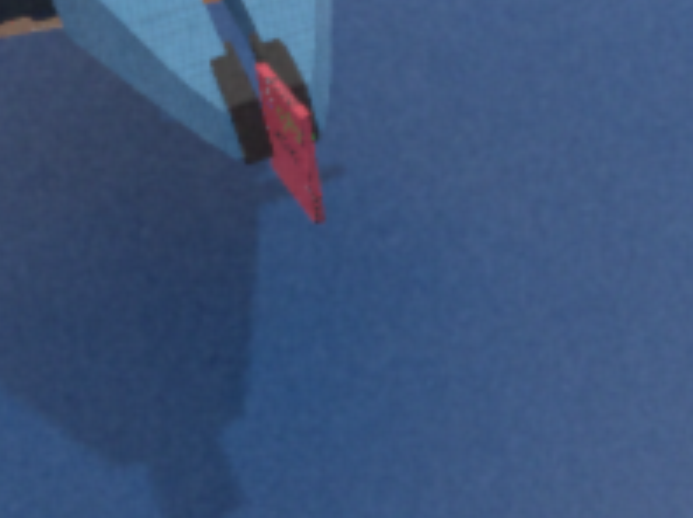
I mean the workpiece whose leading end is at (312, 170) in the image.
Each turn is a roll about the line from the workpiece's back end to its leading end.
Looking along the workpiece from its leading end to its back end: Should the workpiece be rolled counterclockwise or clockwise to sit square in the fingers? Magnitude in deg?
Counterclockwise, 7°
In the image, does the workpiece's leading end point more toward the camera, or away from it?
Toward
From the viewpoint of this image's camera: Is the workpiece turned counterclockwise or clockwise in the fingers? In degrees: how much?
Clockwise, 7°
